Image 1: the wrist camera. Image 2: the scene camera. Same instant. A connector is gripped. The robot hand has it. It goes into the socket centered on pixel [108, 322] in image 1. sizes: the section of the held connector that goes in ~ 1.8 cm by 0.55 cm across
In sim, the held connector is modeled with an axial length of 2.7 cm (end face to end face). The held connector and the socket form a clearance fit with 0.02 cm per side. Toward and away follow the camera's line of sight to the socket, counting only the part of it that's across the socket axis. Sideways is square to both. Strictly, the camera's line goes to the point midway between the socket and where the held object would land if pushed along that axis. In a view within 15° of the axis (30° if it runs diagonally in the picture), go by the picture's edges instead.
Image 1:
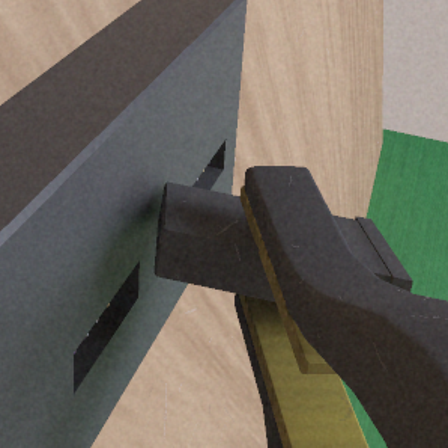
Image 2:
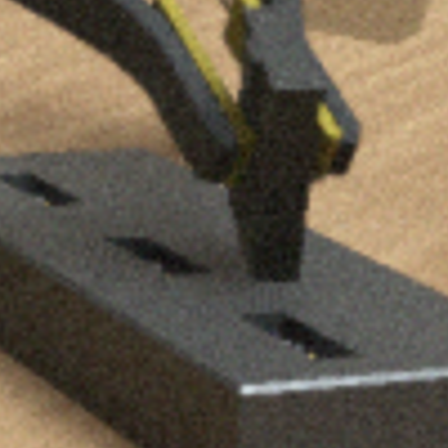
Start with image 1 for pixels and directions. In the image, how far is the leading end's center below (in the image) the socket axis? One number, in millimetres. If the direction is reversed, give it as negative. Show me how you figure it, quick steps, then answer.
Leading end at (159, 224), socket at (108, 322)
Gap along the axis ≈ 3.1 mm
Pushed straight in, it lands at (136, 217)
Its miss has a component of 108.6 px up in the image
Scale that way ≈ 8.57 px/mm
Offset = 108.6 / 8.57 = 12.7 mm
Answer: -12.7
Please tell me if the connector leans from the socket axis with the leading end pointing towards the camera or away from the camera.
towards
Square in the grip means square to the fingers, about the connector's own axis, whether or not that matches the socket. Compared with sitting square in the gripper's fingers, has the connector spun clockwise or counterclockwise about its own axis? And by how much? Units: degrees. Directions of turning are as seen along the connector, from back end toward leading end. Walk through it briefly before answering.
Across its leading end, its midline runs from (155, 246) to (163, 202)
Square in the fingers, that would run from (156, 243) to (163, 205)
So it's rolled about 15° clockwise
Answer: clockwise, 15°
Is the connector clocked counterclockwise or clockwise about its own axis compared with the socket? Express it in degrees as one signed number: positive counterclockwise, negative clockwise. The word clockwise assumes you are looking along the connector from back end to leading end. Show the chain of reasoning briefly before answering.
Across its leading end, its midline runs from (155, 246) to (163, 202)
Matched to the socket, that would run from (156, 243) to (163, 205)
So it's rolled about 16° clockwise
Answer: -16
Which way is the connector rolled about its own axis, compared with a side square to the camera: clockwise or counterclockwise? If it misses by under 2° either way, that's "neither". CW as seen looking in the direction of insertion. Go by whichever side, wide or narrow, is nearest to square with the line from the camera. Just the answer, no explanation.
counterclockwise
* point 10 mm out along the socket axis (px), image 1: (188, 351)
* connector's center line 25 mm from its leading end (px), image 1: (369, 268)
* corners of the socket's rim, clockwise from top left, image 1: (139, 260), (138, 297), (73, 394), (73, 352)
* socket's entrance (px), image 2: (157, 255)
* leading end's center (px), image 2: (262, 241)
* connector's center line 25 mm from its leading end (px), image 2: (282, 59)
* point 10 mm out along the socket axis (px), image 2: (161, 175)
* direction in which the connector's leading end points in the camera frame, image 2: [-0.04, 0.84, 0.55]
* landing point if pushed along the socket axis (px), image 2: (260, 265)
